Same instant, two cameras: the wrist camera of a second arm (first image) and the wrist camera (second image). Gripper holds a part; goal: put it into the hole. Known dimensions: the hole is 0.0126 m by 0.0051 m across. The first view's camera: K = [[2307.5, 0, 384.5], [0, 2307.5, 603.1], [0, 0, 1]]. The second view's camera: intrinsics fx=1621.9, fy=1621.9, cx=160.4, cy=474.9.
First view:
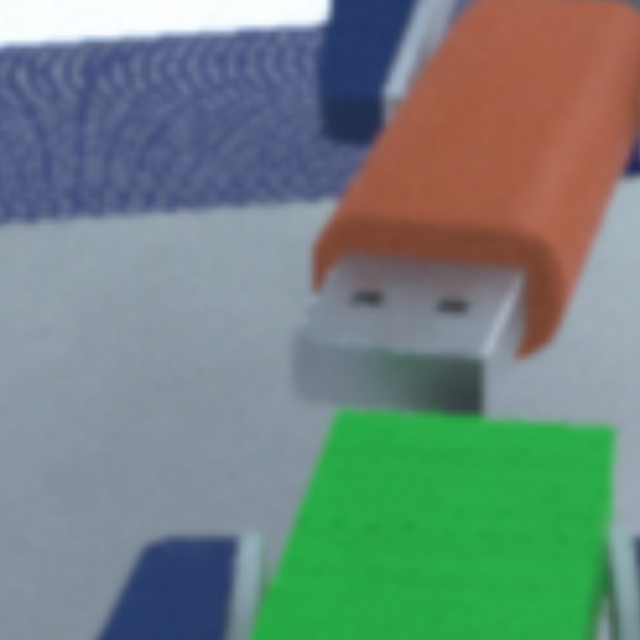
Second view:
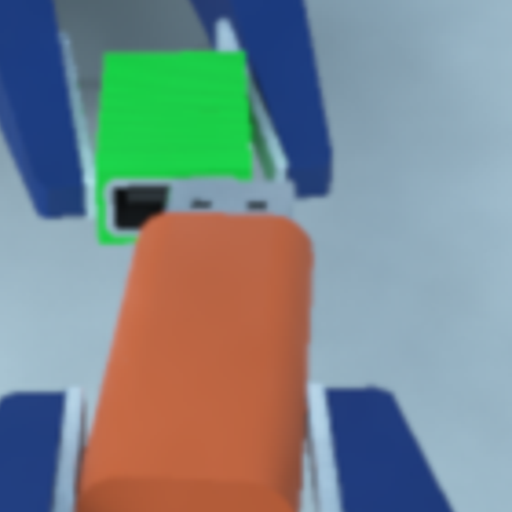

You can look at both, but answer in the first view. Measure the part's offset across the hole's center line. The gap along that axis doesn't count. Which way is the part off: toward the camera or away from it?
Toward the camera, 2 mm.

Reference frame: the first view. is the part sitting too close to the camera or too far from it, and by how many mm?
too close to the camera, 2 mm

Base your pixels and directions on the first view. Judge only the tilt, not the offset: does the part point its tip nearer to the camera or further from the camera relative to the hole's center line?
further

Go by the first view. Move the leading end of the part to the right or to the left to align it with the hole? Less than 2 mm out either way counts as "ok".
right

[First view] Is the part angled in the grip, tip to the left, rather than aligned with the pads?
yes
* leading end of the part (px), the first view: (388, 379)
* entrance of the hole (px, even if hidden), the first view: (475, 482)
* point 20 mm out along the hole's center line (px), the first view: (513, 334)
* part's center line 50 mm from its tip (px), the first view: (546, 72)
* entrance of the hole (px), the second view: (174, 207)
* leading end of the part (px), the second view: (232, 200)
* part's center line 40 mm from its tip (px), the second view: (200, 427)
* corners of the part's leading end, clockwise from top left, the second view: (171, 177), (294, 180), (293, 222), (172, 219)
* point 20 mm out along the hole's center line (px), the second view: (173, 311)
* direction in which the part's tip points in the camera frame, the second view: [0.10, -0.58, 0.81]
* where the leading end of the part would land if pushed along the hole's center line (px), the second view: (231, 174)
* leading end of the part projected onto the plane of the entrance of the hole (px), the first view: (373, 421)

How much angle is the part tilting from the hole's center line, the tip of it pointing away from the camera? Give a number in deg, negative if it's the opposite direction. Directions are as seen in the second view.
2

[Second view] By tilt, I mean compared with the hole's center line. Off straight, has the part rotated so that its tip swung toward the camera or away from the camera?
Away from the camera

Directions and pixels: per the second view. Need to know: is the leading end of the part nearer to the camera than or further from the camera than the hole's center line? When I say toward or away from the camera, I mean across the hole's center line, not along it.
nearer

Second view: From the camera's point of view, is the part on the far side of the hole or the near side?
The near side
